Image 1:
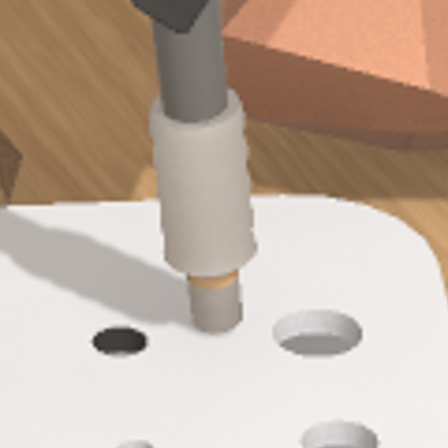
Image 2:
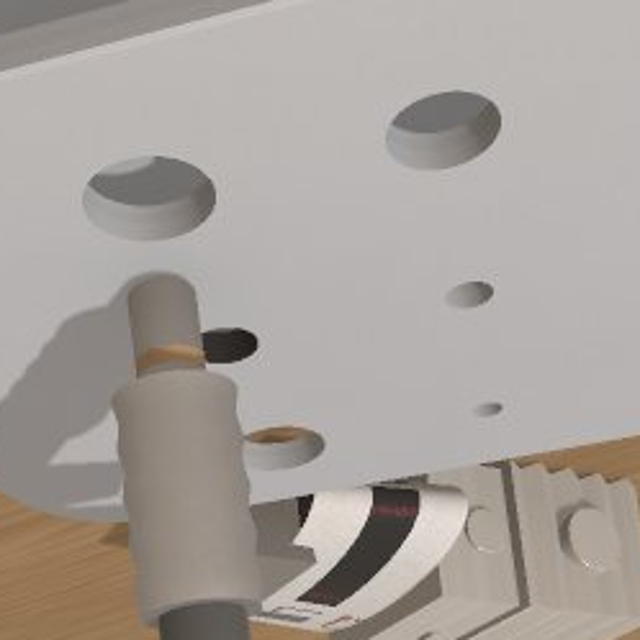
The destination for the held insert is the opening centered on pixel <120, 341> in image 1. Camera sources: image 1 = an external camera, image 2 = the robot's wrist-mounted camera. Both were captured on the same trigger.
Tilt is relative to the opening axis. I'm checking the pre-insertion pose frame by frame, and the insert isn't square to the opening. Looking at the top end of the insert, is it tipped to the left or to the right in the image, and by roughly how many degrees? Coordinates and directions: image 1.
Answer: To the left, about 6°

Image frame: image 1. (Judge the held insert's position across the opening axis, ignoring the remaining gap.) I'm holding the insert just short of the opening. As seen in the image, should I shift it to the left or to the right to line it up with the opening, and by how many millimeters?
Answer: To the left, 11.3 mm

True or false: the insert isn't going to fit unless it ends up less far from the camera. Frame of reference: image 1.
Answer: True

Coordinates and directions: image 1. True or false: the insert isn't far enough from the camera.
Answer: False

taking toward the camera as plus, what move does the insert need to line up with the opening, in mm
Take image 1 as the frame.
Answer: +3.6 mm

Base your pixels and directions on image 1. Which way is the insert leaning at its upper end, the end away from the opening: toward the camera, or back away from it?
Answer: Toward the camera

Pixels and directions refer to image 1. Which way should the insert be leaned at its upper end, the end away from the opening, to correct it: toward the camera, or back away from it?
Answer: Back away from it

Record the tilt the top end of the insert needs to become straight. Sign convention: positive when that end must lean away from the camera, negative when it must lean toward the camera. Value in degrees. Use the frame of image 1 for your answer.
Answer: 2°
